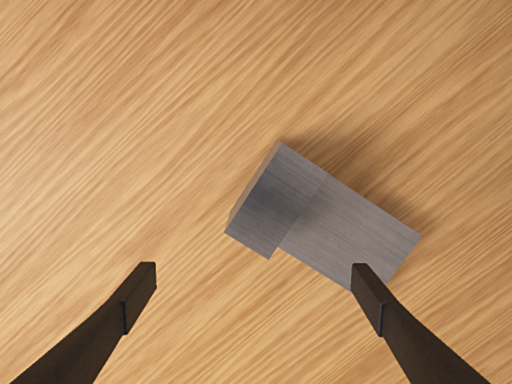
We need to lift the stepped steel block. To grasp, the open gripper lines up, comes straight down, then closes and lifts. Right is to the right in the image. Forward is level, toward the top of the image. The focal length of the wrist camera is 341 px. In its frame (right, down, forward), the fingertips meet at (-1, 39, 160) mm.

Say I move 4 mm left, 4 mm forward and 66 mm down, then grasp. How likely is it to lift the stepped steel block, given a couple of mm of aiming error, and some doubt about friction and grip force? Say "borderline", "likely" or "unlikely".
unlikely
